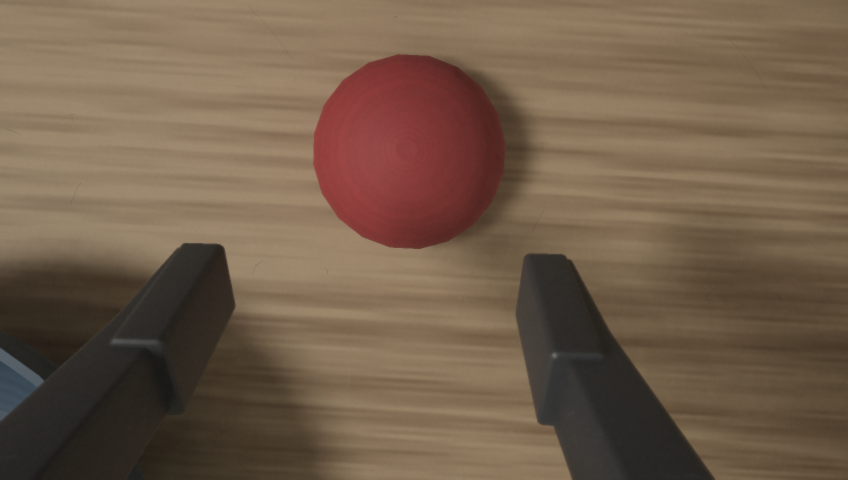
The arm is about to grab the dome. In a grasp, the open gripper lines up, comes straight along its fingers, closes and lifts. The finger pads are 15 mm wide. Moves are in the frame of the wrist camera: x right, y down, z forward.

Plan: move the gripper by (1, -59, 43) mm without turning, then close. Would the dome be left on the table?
Yes
